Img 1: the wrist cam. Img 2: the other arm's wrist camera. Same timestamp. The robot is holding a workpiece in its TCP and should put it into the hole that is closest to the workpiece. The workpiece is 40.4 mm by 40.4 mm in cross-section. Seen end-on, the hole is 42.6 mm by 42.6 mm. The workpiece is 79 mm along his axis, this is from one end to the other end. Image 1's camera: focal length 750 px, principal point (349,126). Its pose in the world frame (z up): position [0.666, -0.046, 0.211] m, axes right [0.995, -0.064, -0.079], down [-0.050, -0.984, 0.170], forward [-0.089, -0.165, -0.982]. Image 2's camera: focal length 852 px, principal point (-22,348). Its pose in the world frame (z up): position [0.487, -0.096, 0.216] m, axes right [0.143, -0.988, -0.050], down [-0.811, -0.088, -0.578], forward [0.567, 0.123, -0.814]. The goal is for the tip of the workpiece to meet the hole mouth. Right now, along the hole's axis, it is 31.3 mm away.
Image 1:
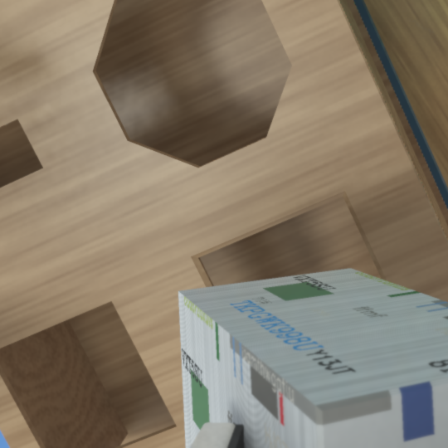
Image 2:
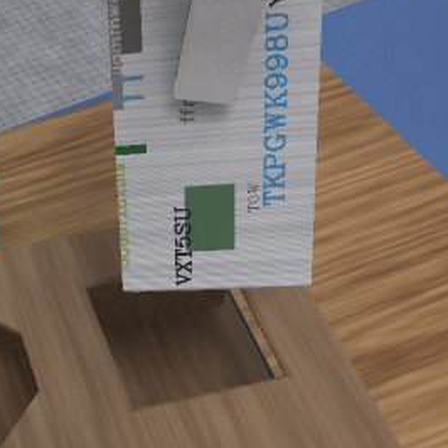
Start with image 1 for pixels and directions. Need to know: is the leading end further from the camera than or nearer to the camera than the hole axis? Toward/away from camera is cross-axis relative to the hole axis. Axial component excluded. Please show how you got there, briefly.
Image 1: leading end at (272,368), hole at (303,299)
Image 2: leading end at (213,261), hole at (182,327)
Let g be the gap along the axis, d the offset away from image 1's camera, and s the offset to the right in image 1
s ≈ -1.4 mm
In image 1 it looks 16.4 mm out along the axis: 0.41 g + 0.91 d + 0.01 s = 16.4
In image 2 it looks 17.4 mm out along the axis: 0.61 g - 0.18 d + 0.77 s = 17.4
Solving: g = 31.4 mm, d = 3.9 mm
Answer: further
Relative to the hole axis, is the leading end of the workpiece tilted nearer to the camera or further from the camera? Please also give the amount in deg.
further, 21°
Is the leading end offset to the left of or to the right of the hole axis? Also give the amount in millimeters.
left, 1.4 mm
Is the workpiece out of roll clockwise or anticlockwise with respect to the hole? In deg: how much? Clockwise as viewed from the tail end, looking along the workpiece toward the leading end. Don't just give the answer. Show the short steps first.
Across its leading end, its midline runs from (184,384) to (351,353)
Matched to the hole, that would run from (194,419) to (343,321)
So it's rolled about 24° clockwise
Answer: clockwise, 24°
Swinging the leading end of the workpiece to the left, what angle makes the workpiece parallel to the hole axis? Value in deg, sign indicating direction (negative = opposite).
-23
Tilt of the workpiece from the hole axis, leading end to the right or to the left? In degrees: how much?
left, 23°
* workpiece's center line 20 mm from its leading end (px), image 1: (304,395)
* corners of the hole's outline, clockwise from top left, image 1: (197,259), (342,197), (409,340), (266,396)
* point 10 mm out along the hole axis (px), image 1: (297,315)
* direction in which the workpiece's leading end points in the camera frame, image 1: [-0.42, 0.03, 0.91]
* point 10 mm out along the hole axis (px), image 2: (187,305)
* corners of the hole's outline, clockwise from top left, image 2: (85,285), (225,256), (287,373), (133,407)
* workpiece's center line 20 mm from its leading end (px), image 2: (212,180)
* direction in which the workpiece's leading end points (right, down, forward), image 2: [0.12, 0.91, 0.40]
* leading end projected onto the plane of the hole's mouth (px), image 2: (193,336)
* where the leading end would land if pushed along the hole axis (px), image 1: (293,311)
